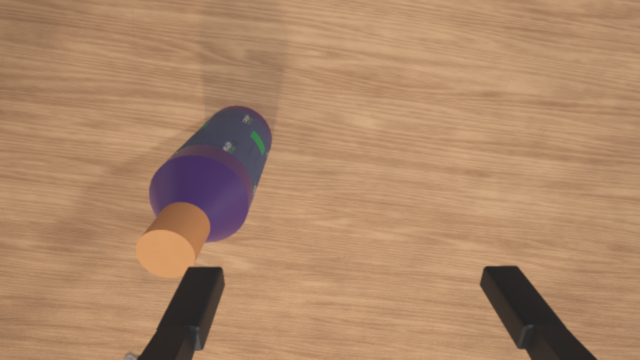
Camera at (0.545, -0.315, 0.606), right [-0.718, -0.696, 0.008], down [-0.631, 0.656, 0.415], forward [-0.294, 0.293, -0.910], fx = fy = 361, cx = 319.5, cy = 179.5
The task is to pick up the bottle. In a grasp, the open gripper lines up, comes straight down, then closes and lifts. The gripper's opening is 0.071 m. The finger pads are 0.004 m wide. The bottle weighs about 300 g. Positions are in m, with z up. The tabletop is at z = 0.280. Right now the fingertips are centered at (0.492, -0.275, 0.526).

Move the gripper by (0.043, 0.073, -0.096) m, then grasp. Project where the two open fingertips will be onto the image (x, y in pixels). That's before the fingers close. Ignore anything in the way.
(118, 194) and (249, 194)

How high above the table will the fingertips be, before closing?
0.150 m

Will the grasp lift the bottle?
No.
